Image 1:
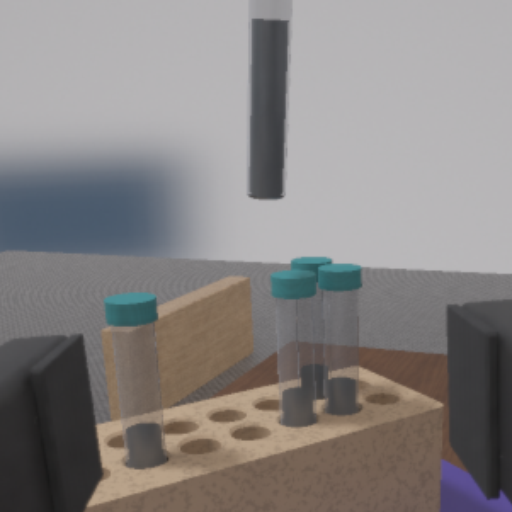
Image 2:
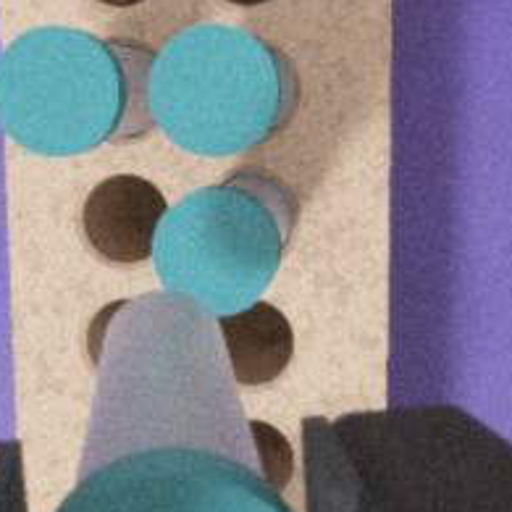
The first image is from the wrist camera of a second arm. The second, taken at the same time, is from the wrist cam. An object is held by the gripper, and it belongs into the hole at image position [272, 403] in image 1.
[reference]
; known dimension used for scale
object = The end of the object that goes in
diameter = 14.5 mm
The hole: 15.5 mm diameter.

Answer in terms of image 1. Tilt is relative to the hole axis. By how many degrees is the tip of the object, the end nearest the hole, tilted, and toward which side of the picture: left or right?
4° to the left
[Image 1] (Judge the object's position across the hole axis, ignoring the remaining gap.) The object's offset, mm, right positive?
0.9 mm
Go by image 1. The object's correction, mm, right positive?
-0.9 mm
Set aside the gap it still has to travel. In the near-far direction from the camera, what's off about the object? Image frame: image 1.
It's too near the camera.
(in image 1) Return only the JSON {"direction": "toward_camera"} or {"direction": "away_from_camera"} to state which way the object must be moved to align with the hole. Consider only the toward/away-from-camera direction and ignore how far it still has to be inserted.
{"direction": "away_from_camera"}
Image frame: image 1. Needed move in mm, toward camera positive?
-20.0 mm
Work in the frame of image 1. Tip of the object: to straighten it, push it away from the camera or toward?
Toward
